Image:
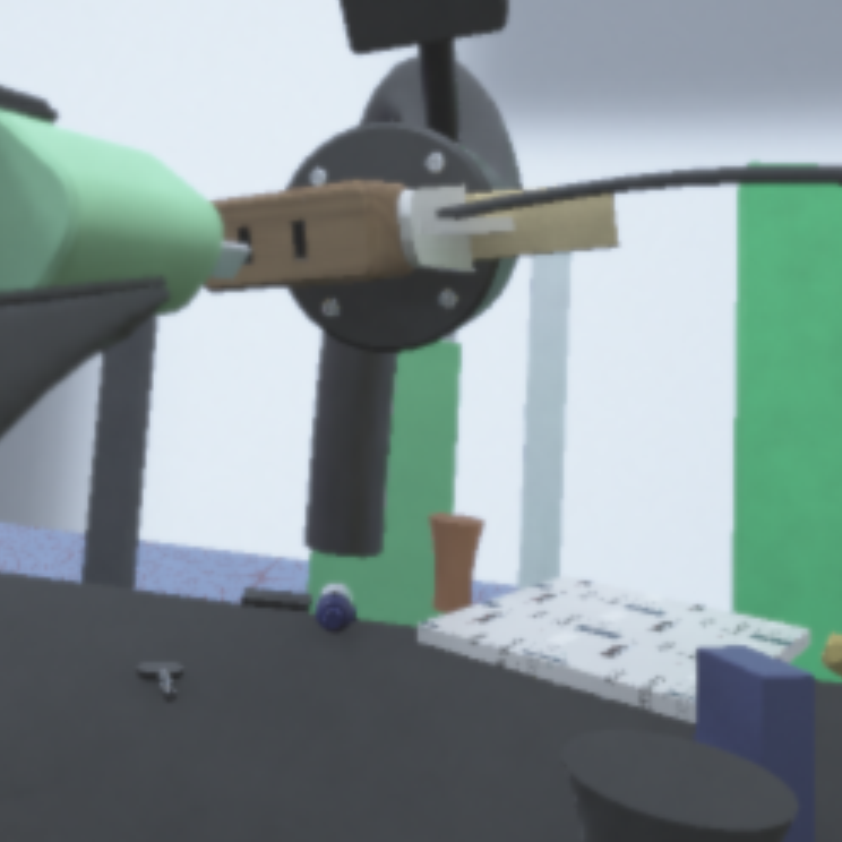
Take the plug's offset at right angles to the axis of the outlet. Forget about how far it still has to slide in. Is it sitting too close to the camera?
Yes

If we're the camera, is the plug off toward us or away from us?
toward us

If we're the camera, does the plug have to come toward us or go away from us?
away from us

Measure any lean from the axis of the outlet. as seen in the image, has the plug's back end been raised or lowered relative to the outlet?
it's been raised.

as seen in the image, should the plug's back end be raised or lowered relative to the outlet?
it should be lowered.

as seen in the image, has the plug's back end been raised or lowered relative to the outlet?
it's been raised.

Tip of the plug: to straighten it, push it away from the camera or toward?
Away

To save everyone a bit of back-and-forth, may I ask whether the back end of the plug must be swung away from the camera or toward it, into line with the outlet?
Toward

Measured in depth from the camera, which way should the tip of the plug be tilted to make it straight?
Away from the camera

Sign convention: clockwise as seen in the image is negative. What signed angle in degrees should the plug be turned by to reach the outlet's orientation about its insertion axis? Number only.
40

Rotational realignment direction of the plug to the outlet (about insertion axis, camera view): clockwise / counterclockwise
counterclockwise

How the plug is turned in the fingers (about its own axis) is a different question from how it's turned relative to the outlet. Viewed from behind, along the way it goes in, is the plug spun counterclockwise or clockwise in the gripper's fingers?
counterclockwise

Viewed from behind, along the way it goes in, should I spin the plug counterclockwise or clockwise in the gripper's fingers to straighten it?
clockwise

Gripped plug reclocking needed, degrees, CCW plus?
-18°
